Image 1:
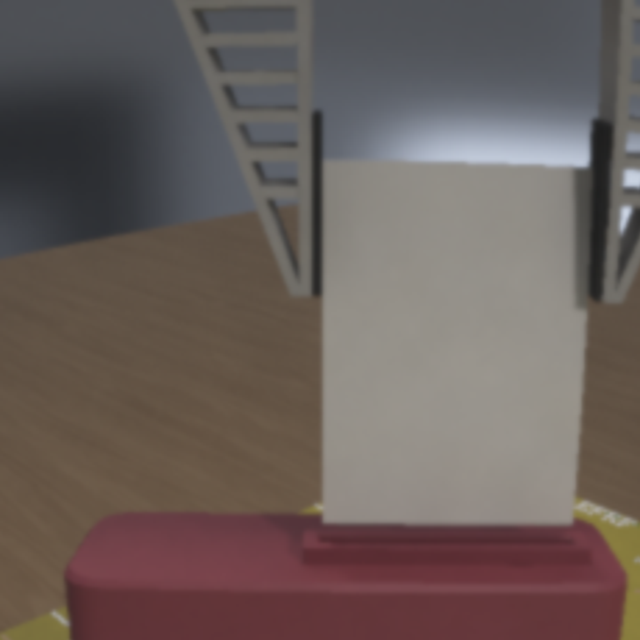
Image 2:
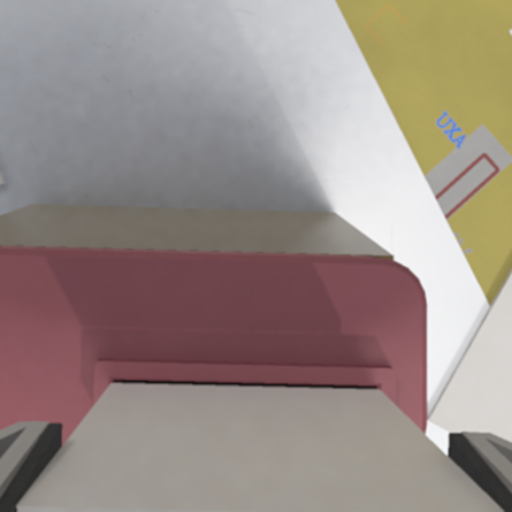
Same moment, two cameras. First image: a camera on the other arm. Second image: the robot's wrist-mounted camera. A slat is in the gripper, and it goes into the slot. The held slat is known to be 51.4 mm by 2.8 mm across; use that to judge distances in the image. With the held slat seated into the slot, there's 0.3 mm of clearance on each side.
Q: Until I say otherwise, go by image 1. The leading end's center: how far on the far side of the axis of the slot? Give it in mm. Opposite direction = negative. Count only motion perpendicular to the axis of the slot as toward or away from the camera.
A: 0
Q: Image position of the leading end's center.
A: x=448, y=522
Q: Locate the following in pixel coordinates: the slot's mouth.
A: x=447, y=539
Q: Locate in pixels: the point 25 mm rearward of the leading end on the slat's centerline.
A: x=452, y=403
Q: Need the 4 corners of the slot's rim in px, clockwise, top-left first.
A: x=320, y=536, x=569, y=537, x=573, y=543, x=320, y=542
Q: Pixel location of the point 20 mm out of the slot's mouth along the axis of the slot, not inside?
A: x=451, y=445
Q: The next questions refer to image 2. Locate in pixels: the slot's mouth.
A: x=244, y=391
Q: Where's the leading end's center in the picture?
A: x=245, y=393
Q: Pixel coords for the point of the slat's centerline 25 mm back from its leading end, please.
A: x=249, y=423
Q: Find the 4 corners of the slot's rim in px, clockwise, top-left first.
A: x=112, y=379, x=377, y=386, x=377, y=404, x=111, y=397
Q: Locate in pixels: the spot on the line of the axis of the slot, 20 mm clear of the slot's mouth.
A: x=247, y=413
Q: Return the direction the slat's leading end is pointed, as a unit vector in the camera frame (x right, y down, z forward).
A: [-0.01, 0.10, 1.00]
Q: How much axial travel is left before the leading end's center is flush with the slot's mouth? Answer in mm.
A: 4 mm
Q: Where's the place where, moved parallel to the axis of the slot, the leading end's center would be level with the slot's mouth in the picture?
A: x=245, y=390
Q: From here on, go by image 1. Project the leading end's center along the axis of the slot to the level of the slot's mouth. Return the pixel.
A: x=447, y=539
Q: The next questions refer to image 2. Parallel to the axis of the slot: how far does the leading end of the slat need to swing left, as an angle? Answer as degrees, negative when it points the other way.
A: 0
